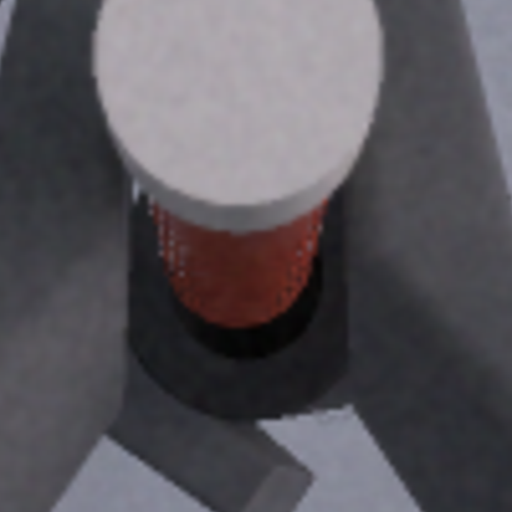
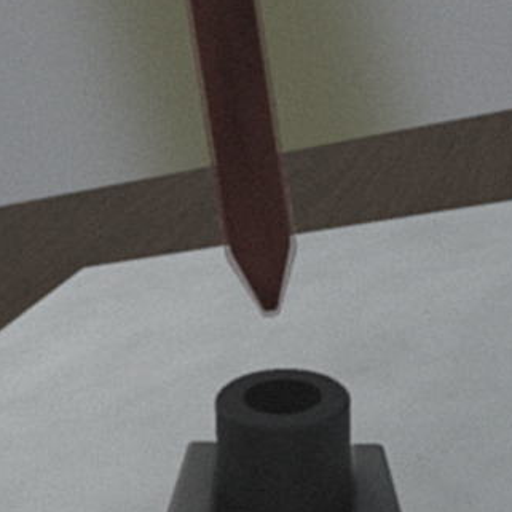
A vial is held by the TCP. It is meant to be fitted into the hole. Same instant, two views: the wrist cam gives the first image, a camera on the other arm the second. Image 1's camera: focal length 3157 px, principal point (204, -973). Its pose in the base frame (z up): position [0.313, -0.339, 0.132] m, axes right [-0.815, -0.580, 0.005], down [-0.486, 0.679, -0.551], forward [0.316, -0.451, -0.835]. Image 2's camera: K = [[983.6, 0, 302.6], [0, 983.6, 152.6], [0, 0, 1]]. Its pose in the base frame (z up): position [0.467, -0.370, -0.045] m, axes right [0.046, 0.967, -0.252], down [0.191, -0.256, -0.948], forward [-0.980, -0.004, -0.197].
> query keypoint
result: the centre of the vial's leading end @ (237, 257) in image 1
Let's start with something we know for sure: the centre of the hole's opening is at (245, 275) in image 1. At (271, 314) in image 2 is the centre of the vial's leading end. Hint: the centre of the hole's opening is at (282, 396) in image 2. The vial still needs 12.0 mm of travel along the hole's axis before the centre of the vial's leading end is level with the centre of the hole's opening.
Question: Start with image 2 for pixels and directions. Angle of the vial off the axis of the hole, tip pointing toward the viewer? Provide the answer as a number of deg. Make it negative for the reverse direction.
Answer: 5

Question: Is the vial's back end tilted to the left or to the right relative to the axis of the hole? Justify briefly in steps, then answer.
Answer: Tip at (271, 314)
30 mm back along its center line: (237, 100)
If it were straight, that would be at (267, 100)
The difference has a component of 29.7 px to the left
At about 7.53 px/mm, that's 29.7 / 7.53 = 3.9 mm
Its back end leans asin(3.9 / 30) = 7° that way, so its tip points to the right
Answer: Left
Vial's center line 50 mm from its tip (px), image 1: (238, 173)
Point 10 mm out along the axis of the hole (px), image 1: (224, 272)
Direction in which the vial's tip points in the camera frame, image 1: [0.01, 0.44, 0.90]
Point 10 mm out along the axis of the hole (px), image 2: (281, 329)
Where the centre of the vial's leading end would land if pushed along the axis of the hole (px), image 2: (272, 394)
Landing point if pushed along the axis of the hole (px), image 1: (261, 262)

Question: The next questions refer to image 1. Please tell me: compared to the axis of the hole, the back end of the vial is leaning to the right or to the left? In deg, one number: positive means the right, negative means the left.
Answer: 8
